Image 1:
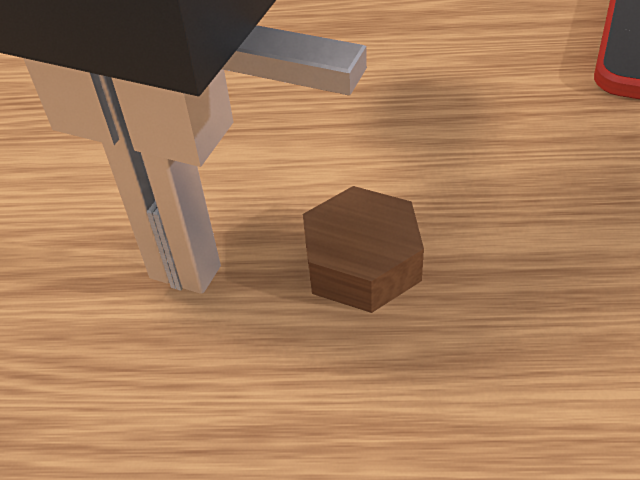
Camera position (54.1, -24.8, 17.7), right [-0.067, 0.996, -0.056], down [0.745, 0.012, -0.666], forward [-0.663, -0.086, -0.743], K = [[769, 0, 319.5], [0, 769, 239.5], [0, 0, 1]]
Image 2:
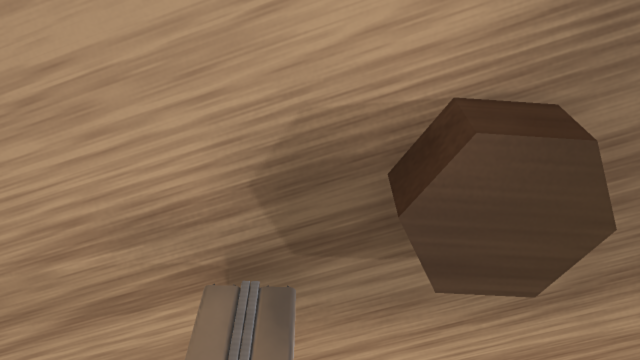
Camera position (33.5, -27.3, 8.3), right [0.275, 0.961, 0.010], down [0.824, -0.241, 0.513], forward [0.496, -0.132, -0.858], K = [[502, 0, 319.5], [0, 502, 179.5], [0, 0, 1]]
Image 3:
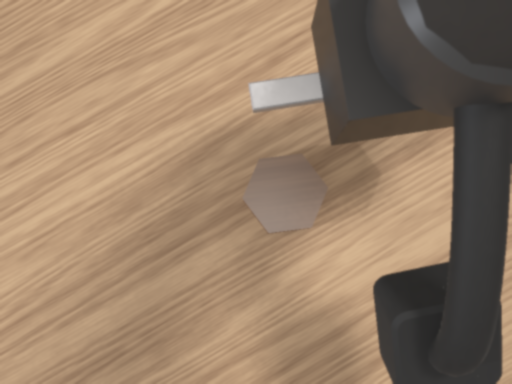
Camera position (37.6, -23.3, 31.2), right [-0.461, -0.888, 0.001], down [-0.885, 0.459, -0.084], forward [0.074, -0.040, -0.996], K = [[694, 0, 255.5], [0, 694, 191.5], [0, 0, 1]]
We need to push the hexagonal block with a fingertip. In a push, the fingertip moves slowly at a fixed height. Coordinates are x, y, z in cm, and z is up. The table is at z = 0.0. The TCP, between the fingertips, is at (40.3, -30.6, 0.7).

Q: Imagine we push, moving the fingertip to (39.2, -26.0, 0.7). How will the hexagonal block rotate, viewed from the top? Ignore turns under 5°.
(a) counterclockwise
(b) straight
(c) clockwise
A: b

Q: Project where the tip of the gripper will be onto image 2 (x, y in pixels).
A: (472, 207)

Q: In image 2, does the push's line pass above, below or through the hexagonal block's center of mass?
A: Through it
